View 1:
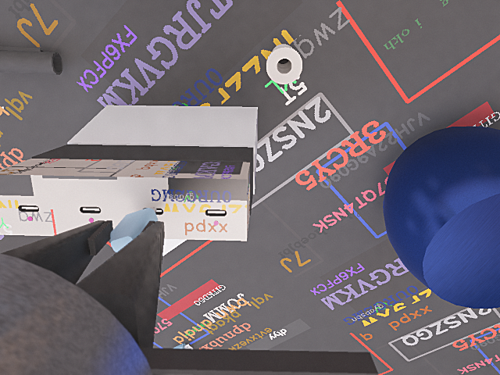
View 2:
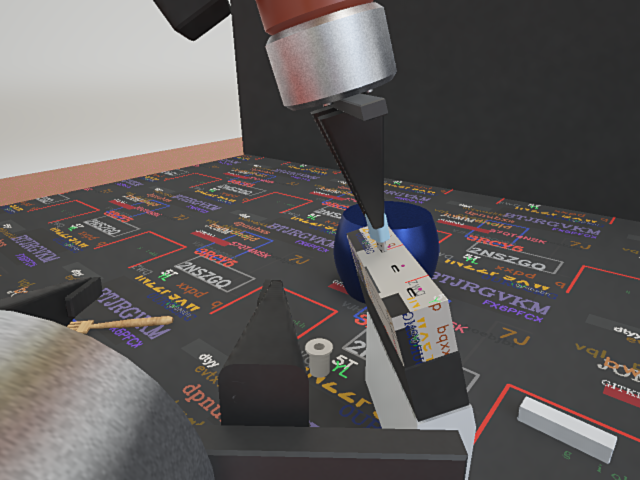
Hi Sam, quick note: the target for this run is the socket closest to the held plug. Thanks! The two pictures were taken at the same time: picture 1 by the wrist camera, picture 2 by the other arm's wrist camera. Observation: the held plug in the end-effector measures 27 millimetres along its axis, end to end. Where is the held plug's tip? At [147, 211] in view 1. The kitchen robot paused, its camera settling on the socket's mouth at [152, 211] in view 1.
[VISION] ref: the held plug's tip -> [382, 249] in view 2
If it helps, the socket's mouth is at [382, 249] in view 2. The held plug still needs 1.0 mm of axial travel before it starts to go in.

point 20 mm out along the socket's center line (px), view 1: [135, 231]
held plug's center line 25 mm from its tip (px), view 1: [124, 241]
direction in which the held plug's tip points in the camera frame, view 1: [0.03, -0.33, 0.94]
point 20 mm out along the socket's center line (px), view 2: [374, 218]
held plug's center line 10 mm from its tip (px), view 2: [379, 233]
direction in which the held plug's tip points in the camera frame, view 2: [0.24, 0.89, 0.39]
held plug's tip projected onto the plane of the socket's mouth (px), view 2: [382, 250]
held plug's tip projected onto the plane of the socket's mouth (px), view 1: [147, 210]
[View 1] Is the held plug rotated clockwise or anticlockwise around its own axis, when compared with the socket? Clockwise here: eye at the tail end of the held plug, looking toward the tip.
anticlockwise
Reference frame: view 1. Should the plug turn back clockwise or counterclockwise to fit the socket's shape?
clockwise
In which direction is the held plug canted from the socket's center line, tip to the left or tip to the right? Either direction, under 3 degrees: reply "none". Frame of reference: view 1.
none
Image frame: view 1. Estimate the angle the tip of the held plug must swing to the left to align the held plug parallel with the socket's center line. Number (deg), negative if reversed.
0
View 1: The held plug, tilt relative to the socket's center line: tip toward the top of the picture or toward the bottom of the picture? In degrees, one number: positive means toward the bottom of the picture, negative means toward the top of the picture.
-3
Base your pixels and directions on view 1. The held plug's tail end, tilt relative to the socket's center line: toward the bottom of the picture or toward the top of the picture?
down
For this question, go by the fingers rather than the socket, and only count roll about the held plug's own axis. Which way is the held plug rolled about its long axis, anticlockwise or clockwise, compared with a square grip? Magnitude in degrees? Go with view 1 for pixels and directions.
anticlockwise, 19 degrees
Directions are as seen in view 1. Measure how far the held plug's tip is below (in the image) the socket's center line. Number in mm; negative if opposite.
0
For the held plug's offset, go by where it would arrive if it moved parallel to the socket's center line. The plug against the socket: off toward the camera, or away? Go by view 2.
toward the camera
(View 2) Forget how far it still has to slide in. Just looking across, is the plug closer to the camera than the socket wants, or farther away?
closer
